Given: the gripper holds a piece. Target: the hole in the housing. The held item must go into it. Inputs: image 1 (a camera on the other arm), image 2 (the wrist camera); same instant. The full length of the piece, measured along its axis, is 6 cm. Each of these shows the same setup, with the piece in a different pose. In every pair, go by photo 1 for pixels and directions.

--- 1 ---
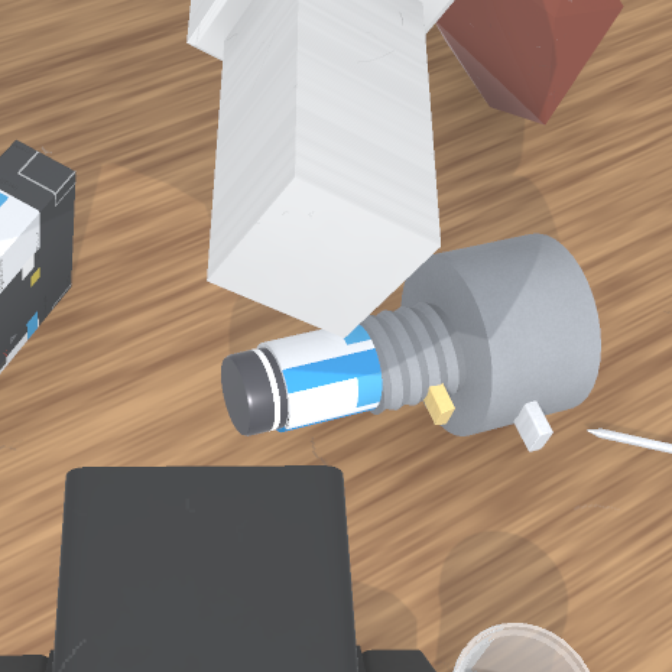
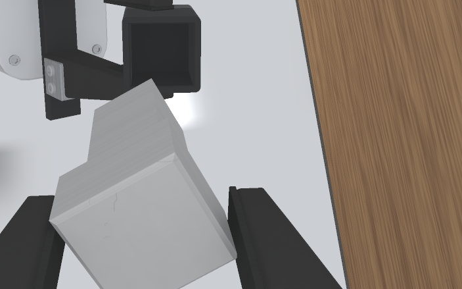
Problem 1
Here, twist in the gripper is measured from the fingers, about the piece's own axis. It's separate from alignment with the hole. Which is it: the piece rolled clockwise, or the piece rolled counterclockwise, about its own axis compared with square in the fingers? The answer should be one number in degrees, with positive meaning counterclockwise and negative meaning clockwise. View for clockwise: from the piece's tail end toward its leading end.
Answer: 29
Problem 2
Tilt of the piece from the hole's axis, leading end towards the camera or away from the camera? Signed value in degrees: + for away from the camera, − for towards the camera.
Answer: -2
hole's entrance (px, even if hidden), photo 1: (205, 533)

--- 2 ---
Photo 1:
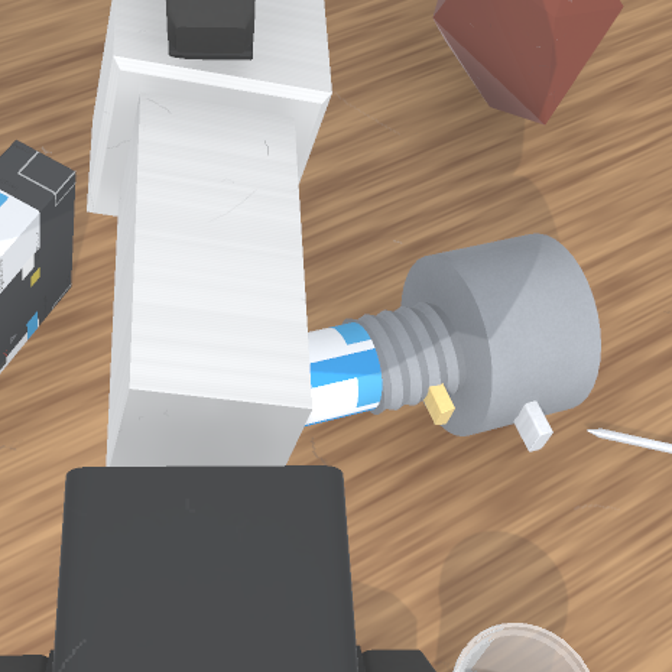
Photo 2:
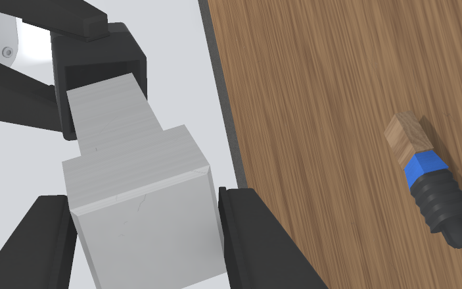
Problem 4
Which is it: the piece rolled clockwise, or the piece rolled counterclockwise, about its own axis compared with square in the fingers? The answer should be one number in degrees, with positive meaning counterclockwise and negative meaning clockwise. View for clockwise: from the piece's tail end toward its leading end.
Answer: 11
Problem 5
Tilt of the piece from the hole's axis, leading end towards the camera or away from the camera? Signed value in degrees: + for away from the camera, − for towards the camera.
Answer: 0
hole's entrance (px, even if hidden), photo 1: (205, 533)

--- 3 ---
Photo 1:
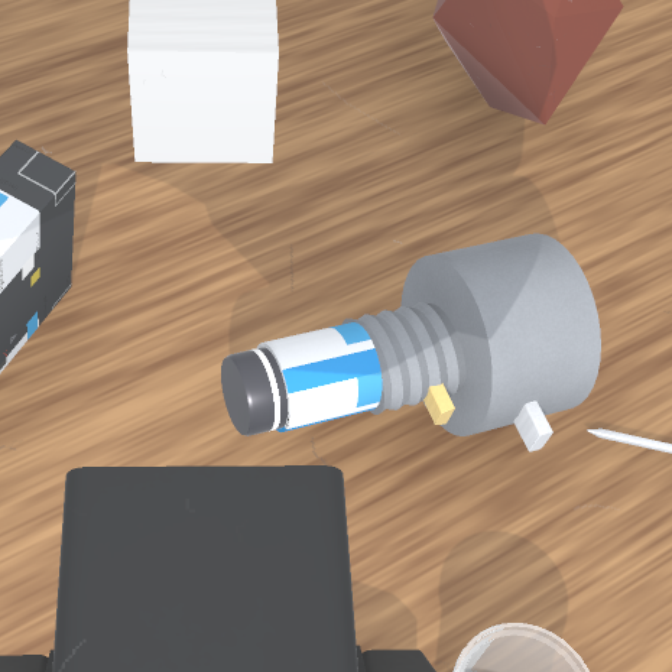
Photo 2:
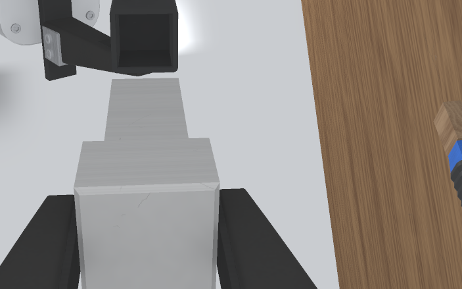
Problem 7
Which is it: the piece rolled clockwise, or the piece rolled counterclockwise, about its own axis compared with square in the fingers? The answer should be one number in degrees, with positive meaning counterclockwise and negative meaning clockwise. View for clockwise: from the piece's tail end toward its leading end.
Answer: 0
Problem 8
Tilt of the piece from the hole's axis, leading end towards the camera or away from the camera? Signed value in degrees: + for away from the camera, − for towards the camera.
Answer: 0
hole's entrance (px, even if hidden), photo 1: (205, 533)

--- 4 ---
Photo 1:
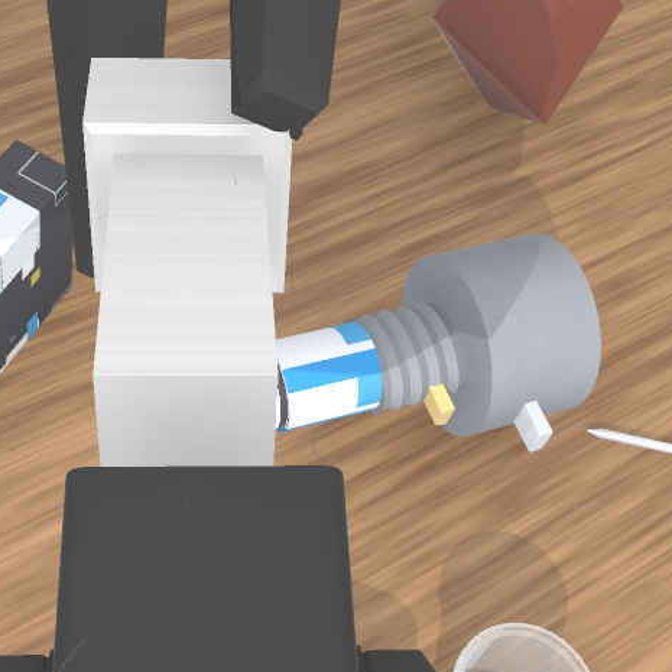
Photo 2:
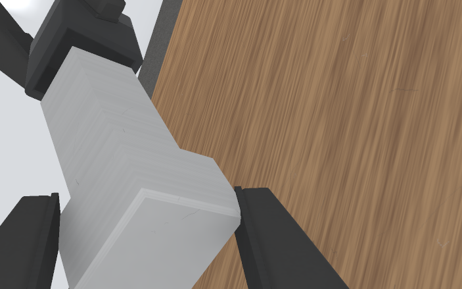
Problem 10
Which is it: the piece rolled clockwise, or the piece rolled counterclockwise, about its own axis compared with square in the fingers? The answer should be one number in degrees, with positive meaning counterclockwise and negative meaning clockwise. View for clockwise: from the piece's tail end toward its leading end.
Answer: -33
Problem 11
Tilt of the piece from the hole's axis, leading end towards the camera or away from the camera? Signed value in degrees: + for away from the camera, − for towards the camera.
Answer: -13
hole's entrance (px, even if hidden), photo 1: (205, 533)

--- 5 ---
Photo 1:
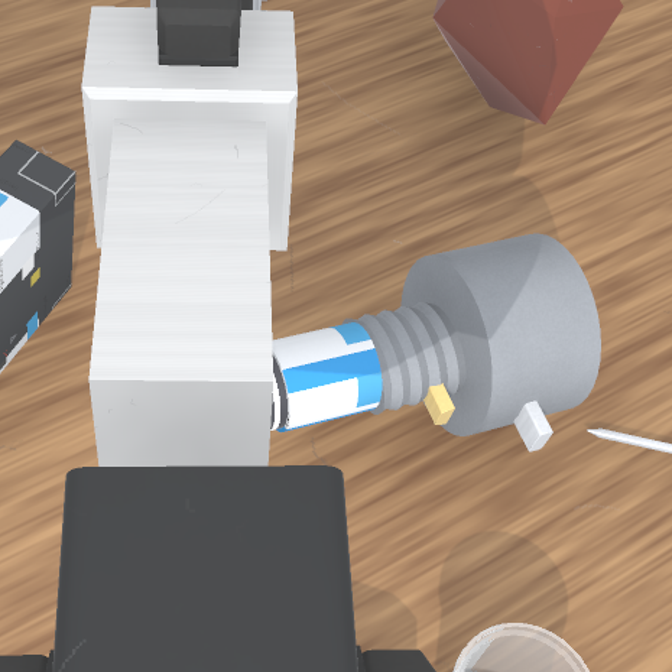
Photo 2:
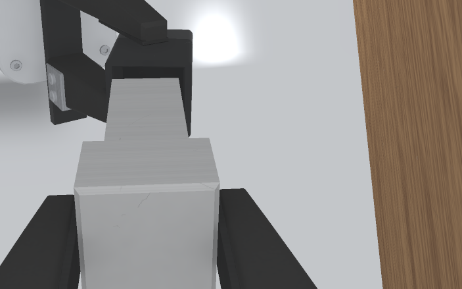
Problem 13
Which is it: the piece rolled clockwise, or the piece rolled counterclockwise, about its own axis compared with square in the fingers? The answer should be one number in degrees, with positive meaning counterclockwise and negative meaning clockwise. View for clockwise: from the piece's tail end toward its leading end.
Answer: 0
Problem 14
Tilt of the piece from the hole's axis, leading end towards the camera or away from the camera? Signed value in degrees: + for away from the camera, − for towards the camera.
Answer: -5
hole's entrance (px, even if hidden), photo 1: (205, 533)

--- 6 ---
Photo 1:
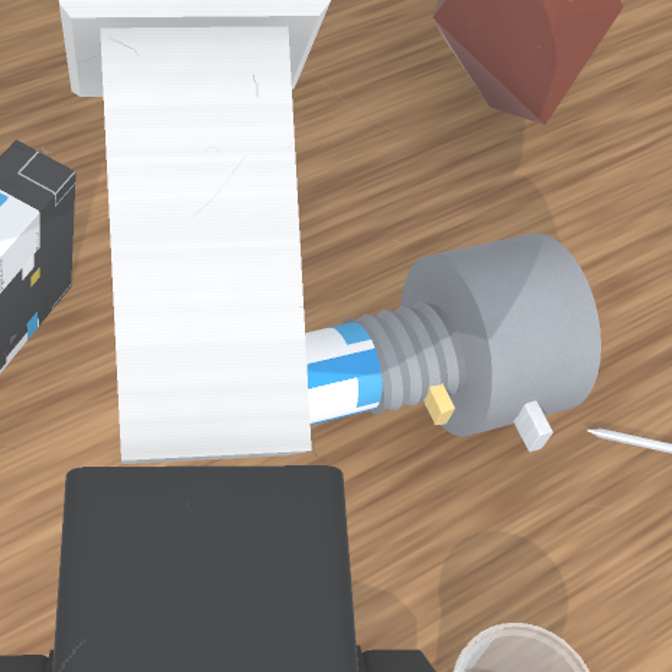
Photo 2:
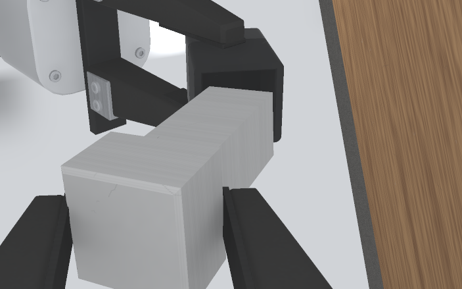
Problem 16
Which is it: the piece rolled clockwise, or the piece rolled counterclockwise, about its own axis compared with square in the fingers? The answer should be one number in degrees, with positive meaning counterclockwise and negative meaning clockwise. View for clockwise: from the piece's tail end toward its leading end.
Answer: 5
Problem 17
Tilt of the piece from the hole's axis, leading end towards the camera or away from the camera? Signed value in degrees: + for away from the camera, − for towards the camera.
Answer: 31
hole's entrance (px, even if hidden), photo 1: (205, 533)
